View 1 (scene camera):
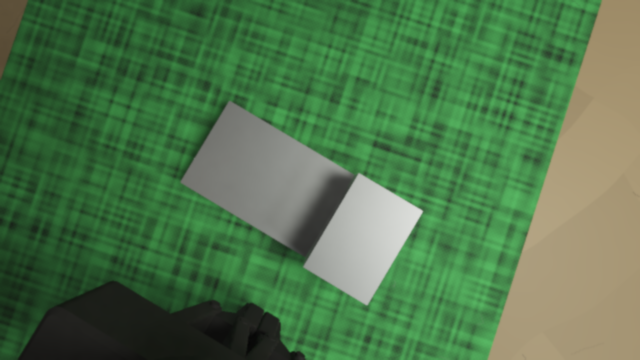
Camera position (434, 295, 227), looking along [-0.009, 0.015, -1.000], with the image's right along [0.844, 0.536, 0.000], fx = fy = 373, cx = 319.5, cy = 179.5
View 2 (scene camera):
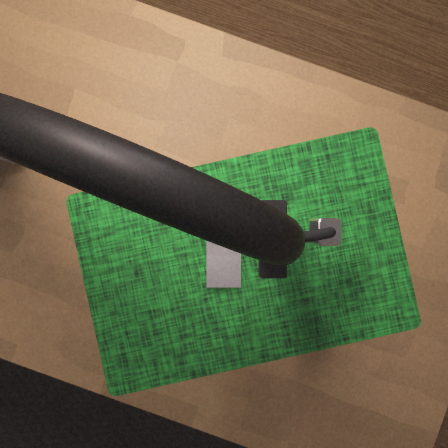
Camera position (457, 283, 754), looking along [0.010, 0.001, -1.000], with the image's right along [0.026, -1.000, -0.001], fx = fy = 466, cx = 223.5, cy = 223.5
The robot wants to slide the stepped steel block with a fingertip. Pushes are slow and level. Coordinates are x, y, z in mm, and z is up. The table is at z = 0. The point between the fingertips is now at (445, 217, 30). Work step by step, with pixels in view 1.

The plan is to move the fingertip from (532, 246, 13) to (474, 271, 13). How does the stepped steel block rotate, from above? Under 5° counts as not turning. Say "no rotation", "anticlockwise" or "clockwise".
Center of mass: (323, 212)
Path: (419, 353) to (357, 260)
The line of the push goes through the center of mass.
That leaves almost no lever to turn it.
Answer: no rotation
